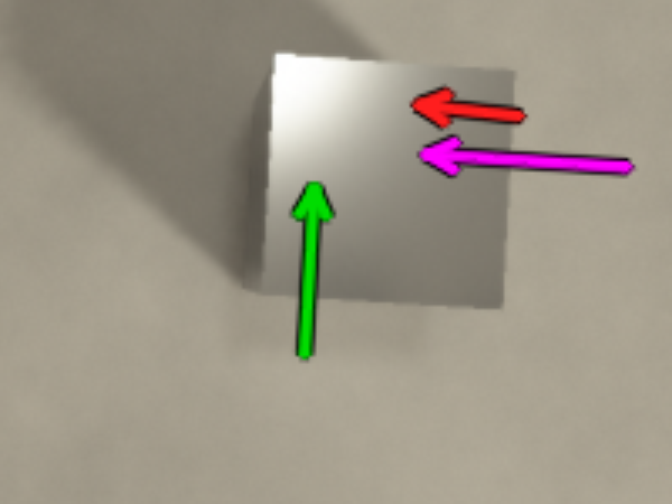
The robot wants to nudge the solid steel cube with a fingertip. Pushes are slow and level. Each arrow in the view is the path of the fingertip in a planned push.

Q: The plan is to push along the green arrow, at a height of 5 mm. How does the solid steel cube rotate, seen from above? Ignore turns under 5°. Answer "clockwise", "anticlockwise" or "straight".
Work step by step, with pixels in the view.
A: The push goes from [304, 353] to [314, 188].
In the view, it goes mostly up.
The center of mass is at [362, 192]. Projected to the push's height, it's at [345, 199].
The push's line passes left of the center of mass.
Pushing up, left of the center of mass, turns it clockwise.
Answer: clockwise
